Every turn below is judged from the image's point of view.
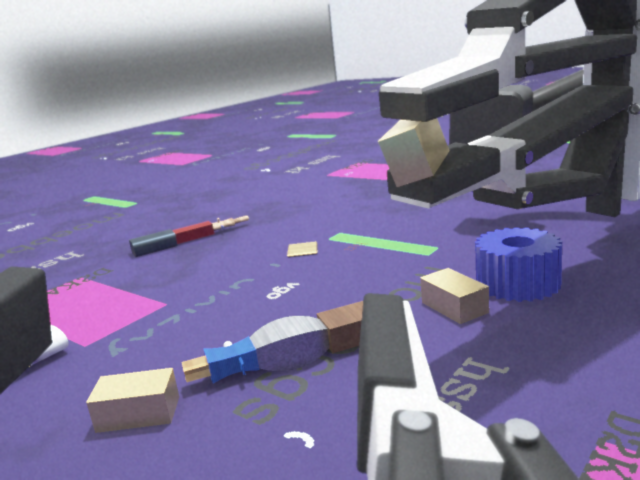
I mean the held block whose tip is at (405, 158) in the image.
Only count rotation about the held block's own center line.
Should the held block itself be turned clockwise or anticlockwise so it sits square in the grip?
clockwise
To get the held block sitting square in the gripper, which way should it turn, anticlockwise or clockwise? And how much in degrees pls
clockwise, 17°
